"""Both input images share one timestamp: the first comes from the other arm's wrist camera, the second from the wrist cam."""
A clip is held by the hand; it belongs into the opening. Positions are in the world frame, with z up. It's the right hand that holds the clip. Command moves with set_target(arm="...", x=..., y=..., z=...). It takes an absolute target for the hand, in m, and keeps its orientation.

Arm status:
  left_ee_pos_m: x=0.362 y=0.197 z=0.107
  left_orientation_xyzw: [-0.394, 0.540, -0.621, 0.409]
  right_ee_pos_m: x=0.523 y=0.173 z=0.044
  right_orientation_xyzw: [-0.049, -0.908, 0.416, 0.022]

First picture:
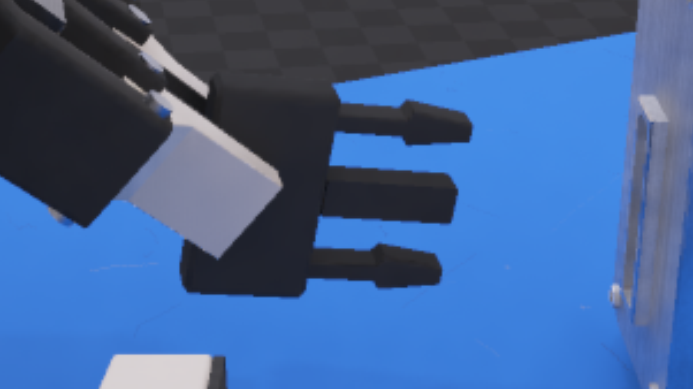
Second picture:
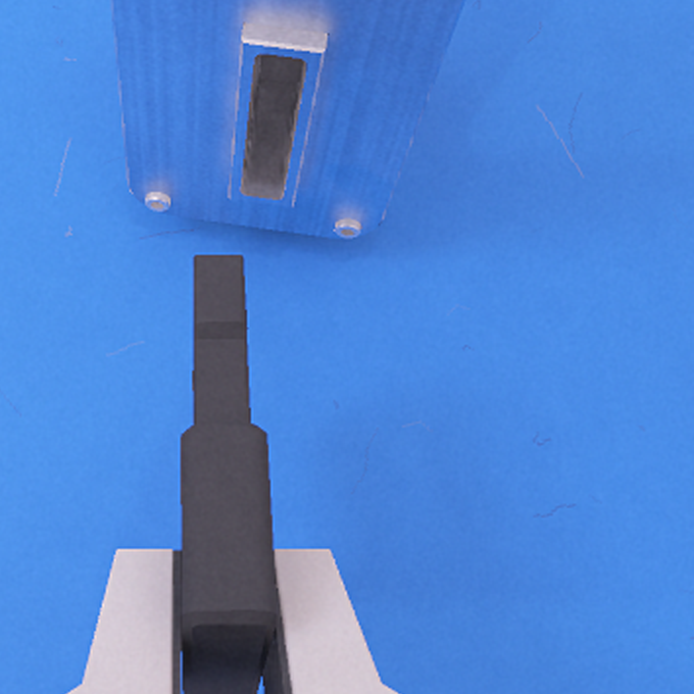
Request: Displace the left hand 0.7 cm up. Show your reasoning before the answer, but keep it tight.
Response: Now at x=0.362 y=0.197 z=0.107
Move by x=0.000 y=0.000 z=0.007
x: 0.362 + 0.000 = 0.362
y: 0.197 + 0.000 = 0.197
z: 0.107 + 0.007 = 0.114
Final answer: set_target(arm="left", x=0.362, y=0.197, z=0.114)
